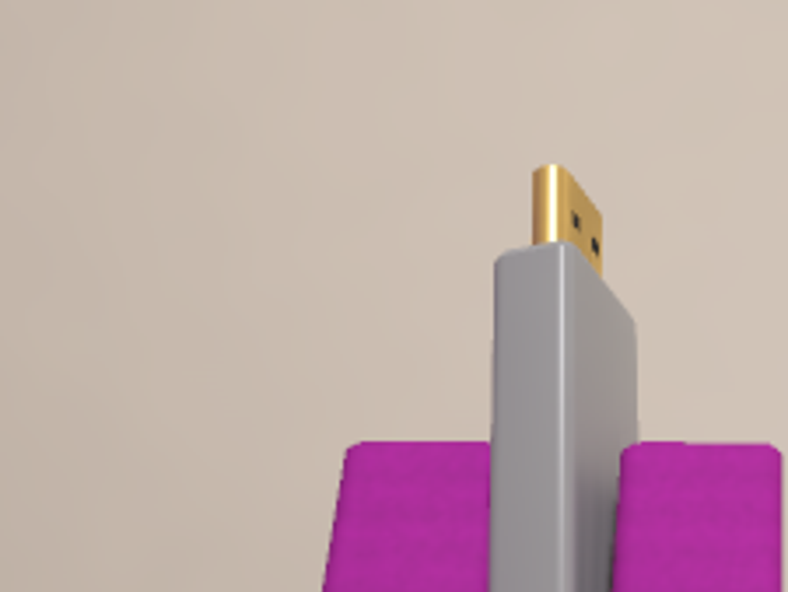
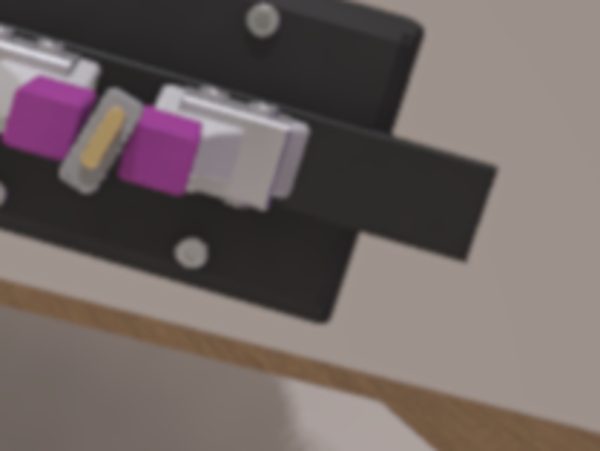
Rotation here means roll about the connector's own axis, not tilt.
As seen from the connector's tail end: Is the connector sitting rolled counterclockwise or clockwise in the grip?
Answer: Counterclockwise
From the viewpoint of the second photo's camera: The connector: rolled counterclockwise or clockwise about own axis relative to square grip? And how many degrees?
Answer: 15 degrees clockwise
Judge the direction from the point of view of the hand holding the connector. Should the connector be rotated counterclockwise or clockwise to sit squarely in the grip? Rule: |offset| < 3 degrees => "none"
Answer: Clockwise
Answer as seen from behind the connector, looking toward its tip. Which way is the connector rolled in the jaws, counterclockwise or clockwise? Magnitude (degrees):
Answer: 15 degrees counterclockwise
